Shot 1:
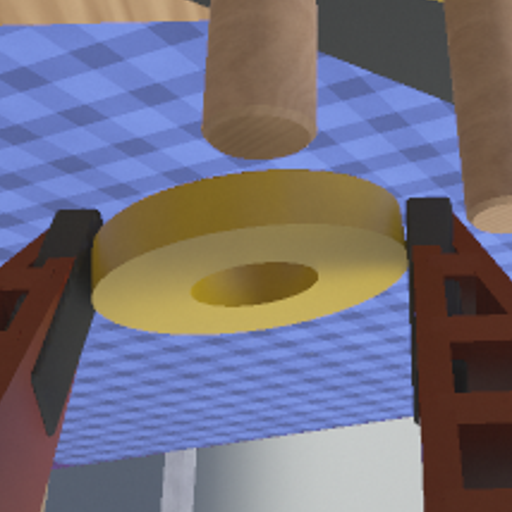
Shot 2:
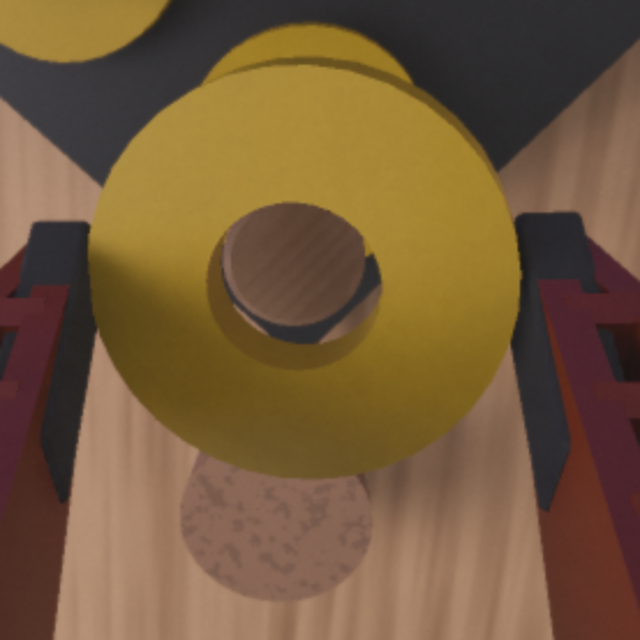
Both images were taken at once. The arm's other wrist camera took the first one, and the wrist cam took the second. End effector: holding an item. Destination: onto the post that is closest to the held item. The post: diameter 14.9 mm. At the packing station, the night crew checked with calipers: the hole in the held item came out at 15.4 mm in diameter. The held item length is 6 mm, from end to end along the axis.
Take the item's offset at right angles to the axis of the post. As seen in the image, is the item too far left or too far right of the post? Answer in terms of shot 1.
Too far left
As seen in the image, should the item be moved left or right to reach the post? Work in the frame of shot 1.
Right
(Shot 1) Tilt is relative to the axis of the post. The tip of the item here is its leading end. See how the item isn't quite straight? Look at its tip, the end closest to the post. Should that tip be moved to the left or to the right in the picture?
Right
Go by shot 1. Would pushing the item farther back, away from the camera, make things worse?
Yes
